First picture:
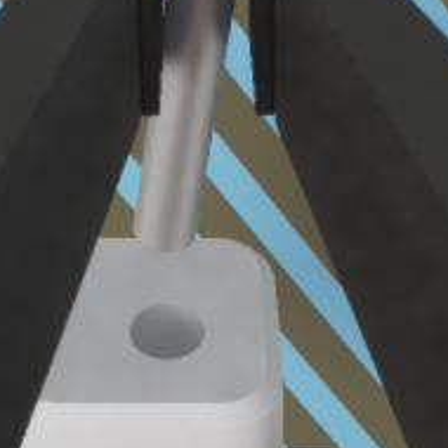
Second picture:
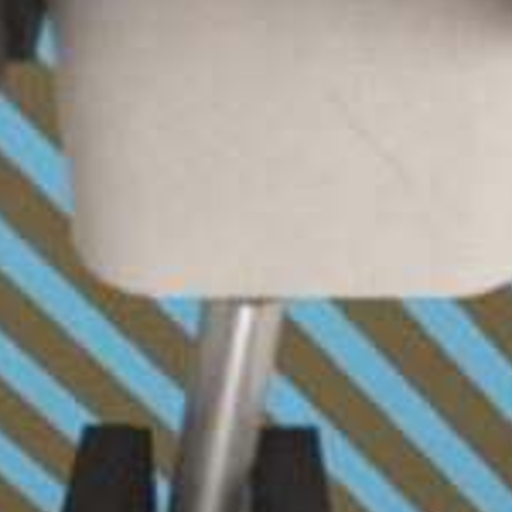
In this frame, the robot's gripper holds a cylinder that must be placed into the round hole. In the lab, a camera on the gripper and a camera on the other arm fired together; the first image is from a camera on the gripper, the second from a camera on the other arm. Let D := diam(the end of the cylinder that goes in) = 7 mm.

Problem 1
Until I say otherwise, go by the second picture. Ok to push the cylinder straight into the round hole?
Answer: Not yet. Tilt the cylinder's back end 9 degrees right, pivoting on its leading end. Shift the cylinder 2 mm to the near side. Then guide it straight in.
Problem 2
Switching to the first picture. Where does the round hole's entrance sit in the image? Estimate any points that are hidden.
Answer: (167, 330)
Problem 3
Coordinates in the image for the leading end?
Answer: (164, 230)
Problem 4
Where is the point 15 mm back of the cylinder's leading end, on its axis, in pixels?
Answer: (181, 118)
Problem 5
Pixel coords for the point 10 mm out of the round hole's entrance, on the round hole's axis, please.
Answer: (164, 260)
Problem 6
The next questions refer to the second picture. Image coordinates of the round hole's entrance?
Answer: (243, 189)
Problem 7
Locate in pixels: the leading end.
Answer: (248, 273)
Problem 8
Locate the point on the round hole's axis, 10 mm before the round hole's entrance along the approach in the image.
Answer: (246, 276)
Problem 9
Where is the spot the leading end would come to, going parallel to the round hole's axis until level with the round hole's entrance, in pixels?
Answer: (244, 167)
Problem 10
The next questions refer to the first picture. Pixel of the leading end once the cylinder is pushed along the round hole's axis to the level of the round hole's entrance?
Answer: (167, 316)
